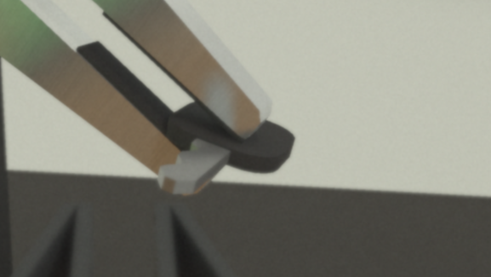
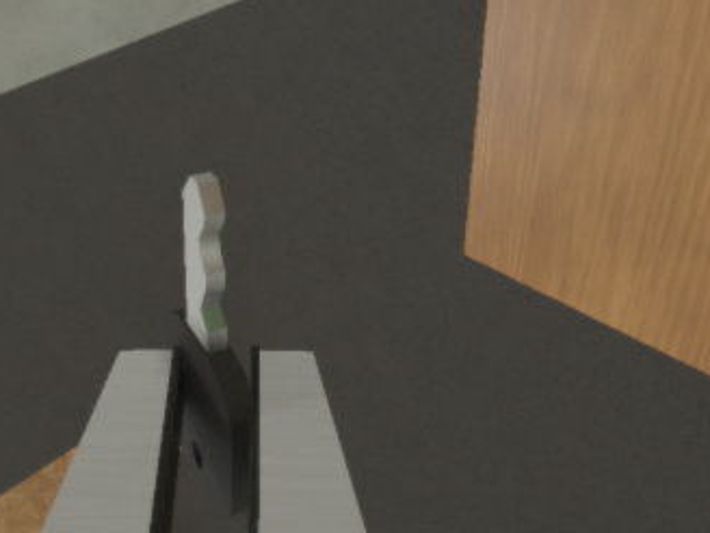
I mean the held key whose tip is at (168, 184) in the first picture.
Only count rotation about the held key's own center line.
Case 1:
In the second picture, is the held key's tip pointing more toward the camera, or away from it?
Toward

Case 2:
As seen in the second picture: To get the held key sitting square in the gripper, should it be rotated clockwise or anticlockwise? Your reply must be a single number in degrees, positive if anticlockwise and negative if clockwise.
-24

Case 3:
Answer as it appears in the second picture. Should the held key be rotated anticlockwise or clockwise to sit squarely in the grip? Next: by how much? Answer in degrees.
Clockwise, 24°

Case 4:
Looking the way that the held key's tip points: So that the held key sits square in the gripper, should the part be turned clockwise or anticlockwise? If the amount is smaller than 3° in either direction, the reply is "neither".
Anticlockwise
